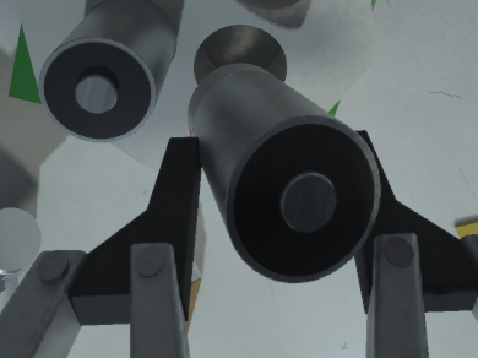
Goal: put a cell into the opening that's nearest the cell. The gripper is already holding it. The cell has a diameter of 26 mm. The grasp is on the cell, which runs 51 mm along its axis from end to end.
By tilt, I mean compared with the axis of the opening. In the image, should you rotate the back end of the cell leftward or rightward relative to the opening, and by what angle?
Leftward, 13°

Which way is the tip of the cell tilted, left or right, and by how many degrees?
Left, 13 degrees

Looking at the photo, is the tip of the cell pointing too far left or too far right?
It's pointing too far left.

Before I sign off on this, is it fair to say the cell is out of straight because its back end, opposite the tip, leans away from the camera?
No

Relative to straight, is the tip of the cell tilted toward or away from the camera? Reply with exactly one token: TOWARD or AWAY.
AWAY

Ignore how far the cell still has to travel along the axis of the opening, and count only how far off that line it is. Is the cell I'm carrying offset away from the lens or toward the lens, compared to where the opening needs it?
It's offset away from the lens.

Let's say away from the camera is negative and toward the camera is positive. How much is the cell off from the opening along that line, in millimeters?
-5 mm

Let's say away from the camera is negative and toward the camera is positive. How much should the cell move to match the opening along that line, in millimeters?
+5 mm
